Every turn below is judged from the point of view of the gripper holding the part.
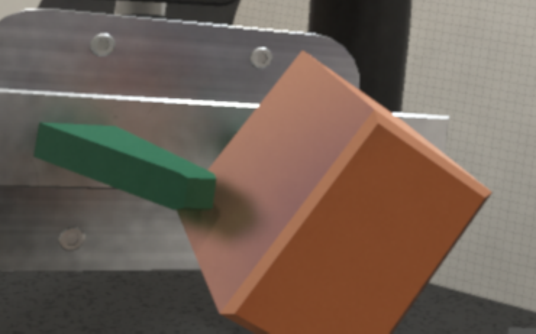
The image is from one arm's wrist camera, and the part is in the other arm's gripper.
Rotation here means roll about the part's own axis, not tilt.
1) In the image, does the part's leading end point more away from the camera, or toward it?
Toward
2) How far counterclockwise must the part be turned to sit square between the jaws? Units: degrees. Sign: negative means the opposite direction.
-29.4
